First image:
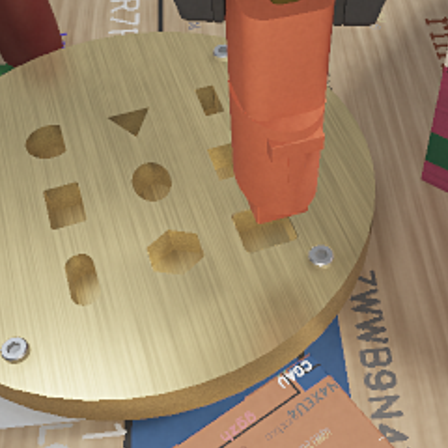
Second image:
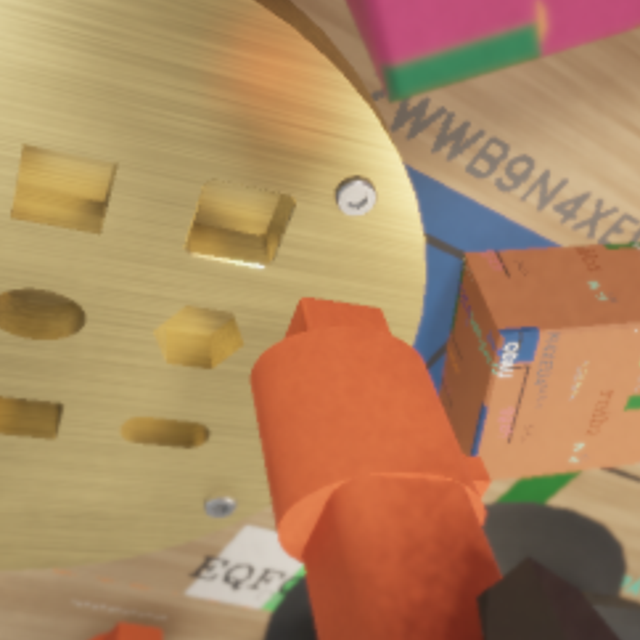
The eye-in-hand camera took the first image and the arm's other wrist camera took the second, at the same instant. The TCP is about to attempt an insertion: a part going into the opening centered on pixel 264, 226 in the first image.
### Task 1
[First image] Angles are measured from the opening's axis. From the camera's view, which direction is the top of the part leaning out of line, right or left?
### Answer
Right
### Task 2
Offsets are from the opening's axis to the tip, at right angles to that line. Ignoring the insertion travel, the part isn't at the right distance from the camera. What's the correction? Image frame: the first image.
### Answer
Move it farther from the camera.
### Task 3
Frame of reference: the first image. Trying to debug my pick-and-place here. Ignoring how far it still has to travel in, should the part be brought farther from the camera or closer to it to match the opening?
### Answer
Farther
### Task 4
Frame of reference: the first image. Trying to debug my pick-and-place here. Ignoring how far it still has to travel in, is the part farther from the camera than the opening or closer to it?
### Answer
Closer
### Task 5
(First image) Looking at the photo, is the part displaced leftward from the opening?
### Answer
No
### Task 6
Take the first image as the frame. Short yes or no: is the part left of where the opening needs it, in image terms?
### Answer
No
